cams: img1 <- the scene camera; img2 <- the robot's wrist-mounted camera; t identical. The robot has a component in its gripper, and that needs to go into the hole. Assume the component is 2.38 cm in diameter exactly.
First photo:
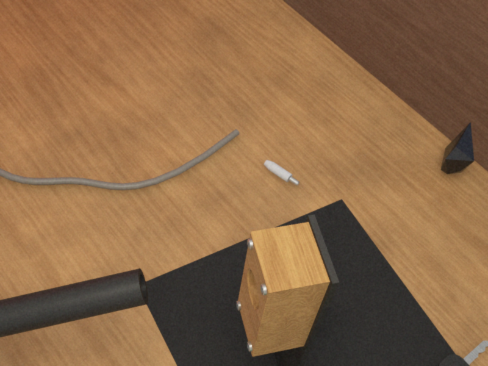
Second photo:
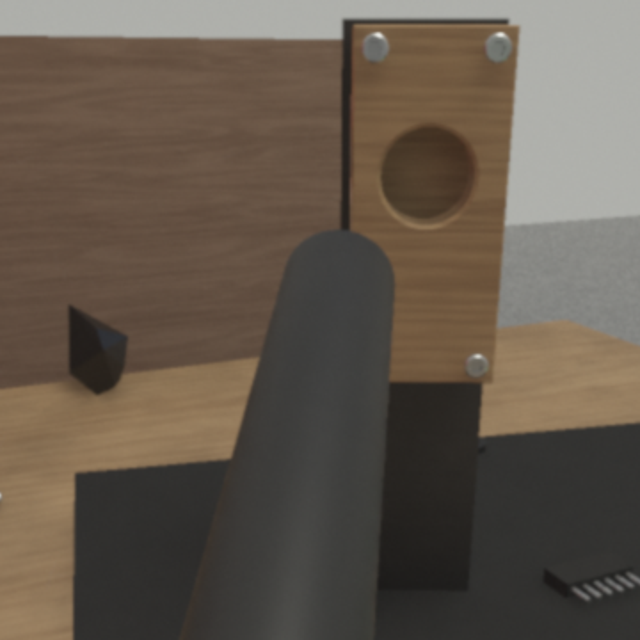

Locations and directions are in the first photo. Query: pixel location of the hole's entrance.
(252, 289)
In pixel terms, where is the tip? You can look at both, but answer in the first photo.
(143, 286)
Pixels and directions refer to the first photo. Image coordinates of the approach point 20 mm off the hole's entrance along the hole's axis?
(222, 295)
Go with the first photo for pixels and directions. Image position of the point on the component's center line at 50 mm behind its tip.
(68, 303)
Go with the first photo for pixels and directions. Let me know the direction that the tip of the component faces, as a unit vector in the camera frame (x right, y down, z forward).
[0.97, -0.22, -0.01]
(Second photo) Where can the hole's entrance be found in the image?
(427, 177)
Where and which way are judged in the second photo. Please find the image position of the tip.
(339, 283)
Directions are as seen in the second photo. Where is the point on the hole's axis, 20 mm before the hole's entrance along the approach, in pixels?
(434, 185)
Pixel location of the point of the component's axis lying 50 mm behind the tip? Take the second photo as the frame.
(317, 411)
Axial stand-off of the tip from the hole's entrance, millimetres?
66.1 mm
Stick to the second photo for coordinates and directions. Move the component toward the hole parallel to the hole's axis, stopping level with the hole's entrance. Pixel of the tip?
(339, 233)
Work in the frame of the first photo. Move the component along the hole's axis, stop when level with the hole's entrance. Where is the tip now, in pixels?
(241, 268)
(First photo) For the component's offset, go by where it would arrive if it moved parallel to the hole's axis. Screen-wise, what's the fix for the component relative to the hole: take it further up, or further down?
Take it further down on the screen.
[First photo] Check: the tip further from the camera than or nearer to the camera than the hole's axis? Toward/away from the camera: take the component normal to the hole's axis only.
Further
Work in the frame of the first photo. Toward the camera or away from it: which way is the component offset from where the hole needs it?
Away
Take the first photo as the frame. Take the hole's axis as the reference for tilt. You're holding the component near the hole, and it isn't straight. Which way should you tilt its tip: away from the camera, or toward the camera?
away
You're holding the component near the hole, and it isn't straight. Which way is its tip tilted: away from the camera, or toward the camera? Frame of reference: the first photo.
toward
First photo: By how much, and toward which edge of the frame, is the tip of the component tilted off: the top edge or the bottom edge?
2° toward the top edge
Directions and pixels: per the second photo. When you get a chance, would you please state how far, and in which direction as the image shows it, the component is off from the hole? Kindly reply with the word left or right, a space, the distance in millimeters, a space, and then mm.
left 23.6 mm
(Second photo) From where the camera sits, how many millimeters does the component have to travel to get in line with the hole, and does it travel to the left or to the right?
23.6 mm, to the right
